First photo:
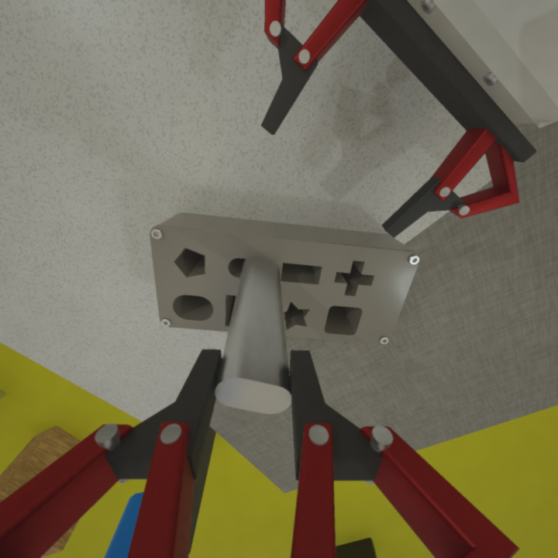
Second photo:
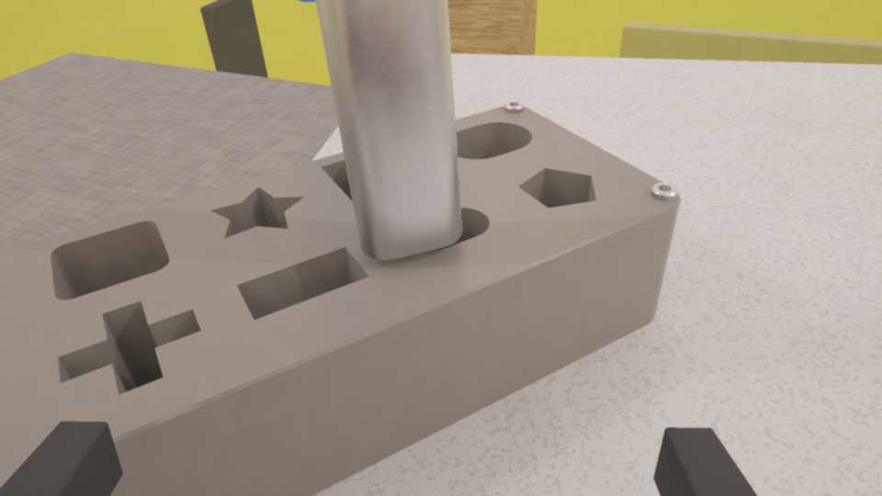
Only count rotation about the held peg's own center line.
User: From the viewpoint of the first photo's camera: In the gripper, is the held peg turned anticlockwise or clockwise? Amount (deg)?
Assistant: Clockwise, 19°
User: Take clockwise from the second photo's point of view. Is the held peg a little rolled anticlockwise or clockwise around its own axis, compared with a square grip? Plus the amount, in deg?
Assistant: Clockwise, 19°
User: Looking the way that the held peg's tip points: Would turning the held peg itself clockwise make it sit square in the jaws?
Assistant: No
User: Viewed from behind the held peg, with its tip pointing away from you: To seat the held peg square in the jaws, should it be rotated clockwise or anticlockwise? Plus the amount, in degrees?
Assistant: Anticlockwise, 19°
